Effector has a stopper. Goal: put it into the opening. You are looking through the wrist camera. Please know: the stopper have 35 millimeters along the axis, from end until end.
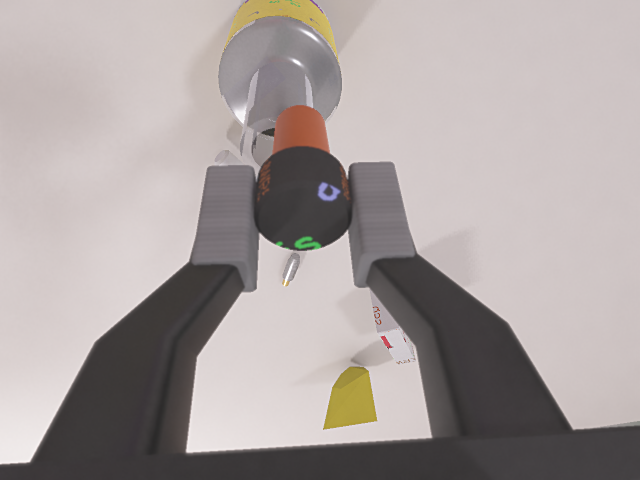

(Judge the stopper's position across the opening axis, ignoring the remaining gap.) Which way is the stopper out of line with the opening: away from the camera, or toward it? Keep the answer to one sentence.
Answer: It is out of line toward the camera.
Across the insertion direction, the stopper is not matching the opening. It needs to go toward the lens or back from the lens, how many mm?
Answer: Back from the lens, 7.9 mm.
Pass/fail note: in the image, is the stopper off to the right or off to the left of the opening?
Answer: Off to the right
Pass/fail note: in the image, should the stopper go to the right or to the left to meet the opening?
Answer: To the left
